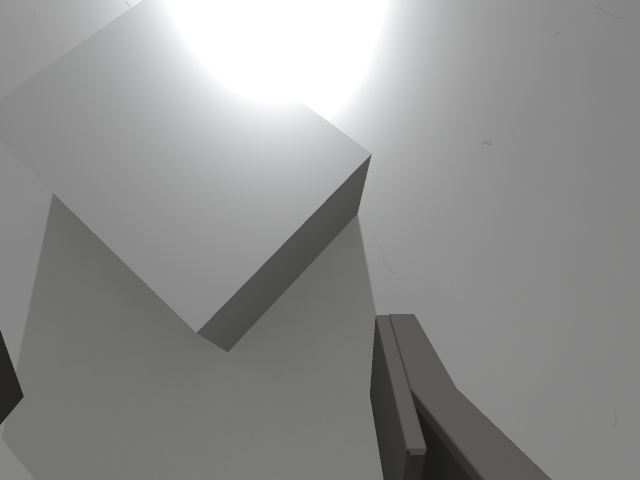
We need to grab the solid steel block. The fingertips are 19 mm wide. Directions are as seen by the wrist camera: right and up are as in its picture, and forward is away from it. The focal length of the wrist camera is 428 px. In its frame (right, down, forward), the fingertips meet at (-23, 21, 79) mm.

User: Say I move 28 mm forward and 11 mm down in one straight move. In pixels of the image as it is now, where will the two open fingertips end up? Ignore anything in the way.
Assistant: (91, 369) and (356, 368)

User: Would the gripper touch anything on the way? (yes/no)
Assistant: yes
